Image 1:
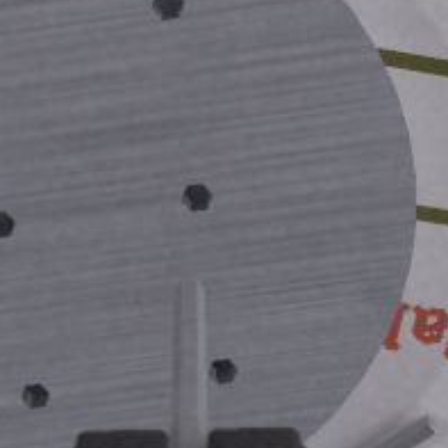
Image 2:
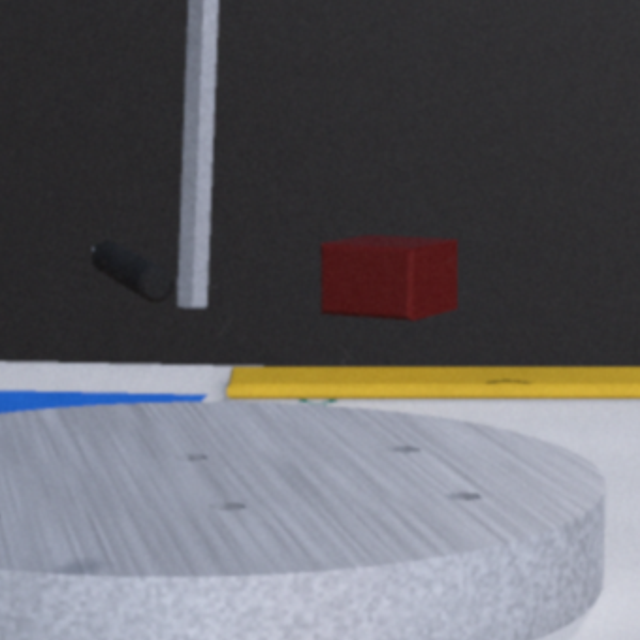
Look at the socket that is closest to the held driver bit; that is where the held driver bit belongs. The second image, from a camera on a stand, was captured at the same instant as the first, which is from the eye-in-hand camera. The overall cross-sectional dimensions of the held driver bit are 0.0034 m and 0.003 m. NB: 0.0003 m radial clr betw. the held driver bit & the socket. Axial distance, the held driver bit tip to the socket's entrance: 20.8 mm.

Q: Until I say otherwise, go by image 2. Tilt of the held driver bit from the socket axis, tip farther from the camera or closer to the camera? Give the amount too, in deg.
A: Closer, 1°
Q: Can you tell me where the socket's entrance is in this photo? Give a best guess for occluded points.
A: (227, 506)
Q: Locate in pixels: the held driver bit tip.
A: (191, 306)
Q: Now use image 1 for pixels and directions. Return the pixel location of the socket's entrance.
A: (196, 197)
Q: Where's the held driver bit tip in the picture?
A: (189, 288)
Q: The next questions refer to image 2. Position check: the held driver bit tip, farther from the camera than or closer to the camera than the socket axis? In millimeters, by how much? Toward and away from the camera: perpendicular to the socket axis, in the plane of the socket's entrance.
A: Farther, 1 mm
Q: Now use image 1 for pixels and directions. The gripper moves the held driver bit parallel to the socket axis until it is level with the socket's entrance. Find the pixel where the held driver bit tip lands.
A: (188, 223)
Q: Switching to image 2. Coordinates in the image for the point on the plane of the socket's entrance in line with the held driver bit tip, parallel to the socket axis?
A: (193, 504)
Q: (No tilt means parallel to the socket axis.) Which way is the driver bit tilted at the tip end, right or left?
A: Left
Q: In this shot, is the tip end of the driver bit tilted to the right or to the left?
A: It's tilted to the left.
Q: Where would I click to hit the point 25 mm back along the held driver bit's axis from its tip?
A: (201, 61)
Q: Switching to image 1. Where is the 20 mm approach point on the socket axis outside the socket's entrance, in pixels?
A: (199, 257)
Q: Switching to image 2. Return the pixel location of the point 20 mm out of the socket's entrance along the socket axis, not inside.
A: (226, 314)
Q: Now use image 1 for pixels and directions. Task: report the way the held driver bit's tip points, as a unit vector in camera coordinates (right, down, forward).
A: [-0.01, -0.35, 0.94]
